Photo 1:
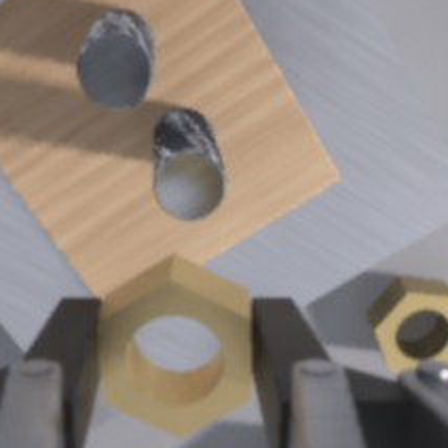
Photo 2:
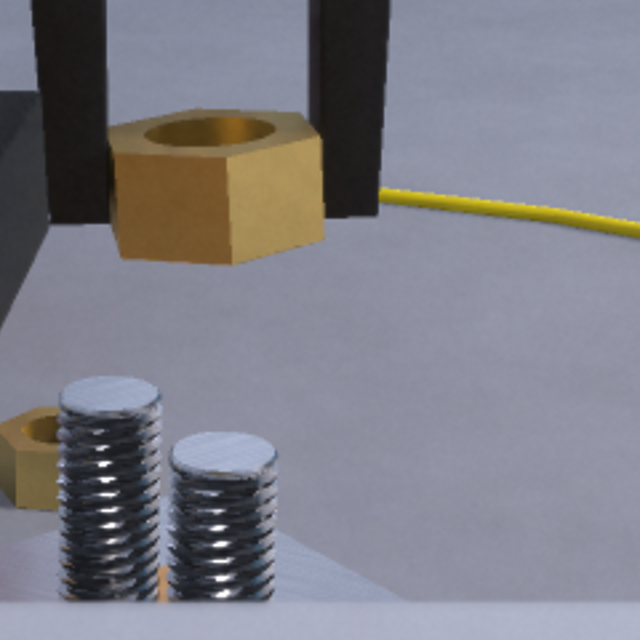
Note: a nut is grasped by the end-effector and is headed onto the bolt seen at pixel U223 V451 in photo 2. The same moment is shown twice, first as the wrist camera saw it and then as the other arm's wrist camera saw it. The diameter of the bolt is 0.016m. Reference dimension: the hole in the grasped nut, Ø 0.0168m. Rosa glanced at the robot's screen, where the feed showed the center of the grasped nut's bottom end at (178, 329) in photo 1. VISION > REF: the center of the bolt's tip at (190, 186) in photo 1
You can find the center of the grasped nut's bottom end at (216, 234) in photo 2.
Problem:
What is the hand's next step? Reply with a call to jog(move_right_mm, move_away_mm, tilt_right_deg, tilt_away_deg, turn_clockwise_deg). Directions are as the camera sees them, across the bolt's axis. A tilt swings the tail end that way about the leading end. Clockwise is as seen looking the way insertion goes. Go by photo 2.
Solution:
jog(1.8, 16.5, 4, -1, 0)
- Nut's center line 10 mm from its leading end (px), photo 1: (175, 353)
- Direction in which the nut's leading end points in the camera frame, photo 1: [0.05, -0.41, 0.91]
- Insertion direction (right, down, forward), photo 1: [-0.02, -0.43, 0.90]
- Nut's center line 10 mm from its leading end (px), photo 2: (211, 159)
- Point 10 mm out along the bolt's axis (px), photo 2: (225, 384)
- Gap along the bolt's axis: 36.7 mm
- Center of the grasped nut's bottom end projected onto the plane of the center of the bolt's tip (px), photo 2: (209, 499)
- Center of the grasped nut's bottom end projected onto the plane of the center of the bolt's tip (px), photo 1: (174, 259)

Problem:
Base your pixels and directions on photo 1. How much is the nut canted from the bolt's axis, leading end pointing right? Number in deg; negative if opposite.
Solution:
4.2

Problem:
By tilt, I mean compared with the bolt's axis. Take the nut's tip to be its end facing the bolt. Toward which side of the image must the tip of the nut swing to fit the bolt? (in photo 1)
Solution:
Left
